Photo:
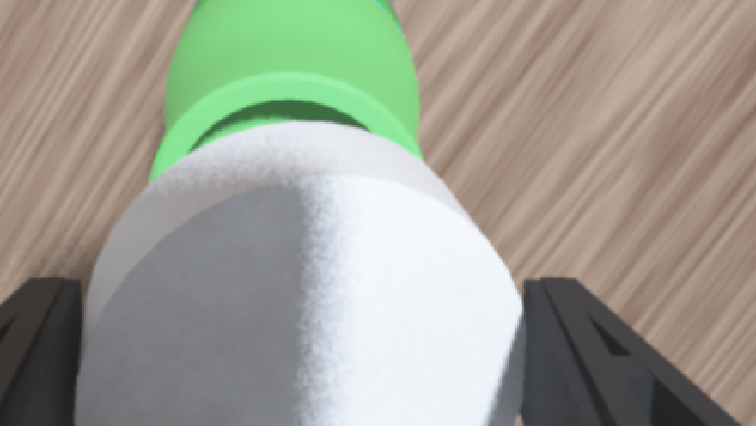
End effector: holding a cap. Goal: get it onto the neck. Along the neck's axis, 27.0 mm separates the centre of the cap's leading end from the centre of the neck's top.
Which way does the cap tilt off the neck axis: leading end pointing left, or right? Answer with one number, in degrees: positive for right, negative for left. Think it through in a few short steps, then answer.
Leading end at (289, 309)
10 mm back along its center line: (305, 365)
If it were straight, that would be at (288, 369)
The difference has a component of 16.9 px right
At about 9.35 px/mm, that's 16.9 / 9.35 = 1.8 mm
Its rear end leans asin(1.8 / 10) = 10° that way, so its leading end points left
Final answer: -10

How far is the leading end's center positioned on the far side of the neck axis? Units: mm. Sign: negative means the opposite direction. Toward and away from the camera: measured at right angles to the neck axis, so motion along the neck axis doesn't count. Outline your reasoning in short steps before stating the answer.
Leading end at (289, 309), neck at (288, 208)
Gap along the axis ≈ 27.0 mm
Pushed straight on, it lands at (292, 194)
Its miss has a component of 13.9 px toward the camera
Scale that way ≈ 6.11 px/mm
Offset = 13.9 / 6.11 = 2.3 mm
Final answer: -2.3

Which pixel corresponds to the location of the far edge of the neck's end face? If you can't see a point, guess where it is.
(285, 328)

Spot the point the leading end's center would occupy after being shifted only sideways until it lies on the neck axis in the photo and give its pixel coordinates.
(285, 326)

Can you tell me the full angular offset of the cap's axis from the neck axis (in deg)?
11°
